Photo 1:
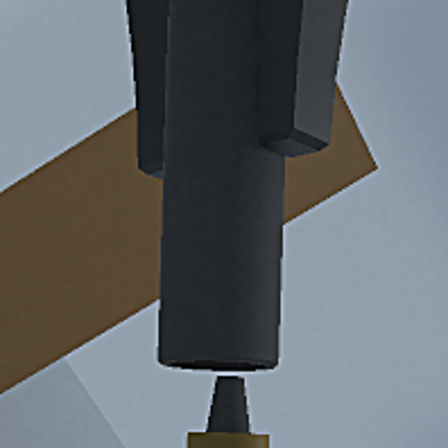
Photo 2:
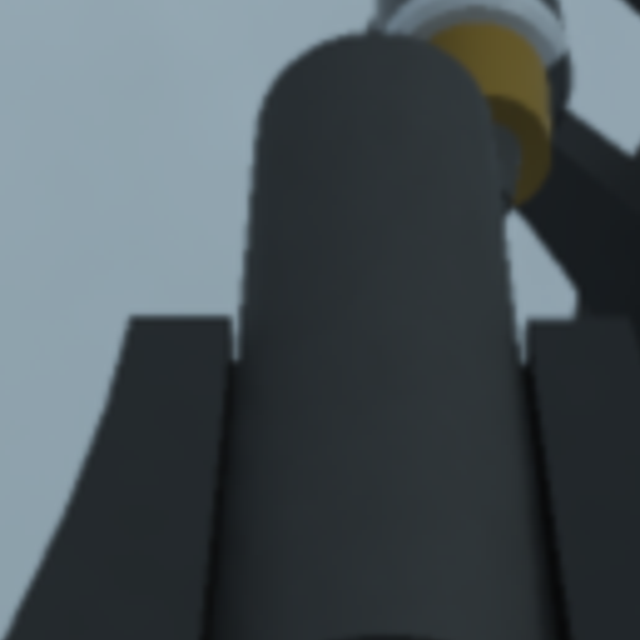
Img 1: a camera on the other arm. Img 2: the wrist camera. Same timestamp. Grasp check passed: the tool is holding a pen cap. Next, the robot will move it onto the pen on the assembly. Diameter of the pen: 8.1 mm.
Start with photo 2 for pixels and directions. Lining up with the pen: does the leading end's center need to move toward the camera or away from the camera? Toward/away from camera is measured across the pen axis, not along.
Away

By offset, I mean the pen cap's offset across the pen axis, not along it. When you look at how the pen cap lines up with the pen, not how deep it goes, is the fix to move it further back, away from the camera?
Yes

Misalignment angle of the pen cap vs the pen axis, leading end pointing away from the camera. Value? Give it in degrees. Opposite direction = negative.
0
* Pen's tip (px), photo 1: (230, 377)
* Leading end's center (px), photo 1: (217, 365)
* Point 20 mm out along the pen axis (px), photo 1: (237, 152)
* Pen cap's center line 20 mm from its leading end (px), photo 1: (224, 159)
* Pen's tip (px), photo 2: (489, 205)
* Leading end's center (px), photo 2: (374, 135)
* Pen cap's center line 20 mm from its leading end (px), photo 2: (378, 383)
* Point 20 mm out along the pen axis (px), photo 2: (517, 458)
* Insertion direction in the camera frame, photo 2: [-0.01, -0.38, 0.93]
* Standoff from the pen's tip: 1.7 mm
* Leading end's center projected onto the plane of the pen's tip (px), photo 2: (373, 118)
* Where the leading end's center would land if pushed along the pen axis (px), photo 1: (217, 383)
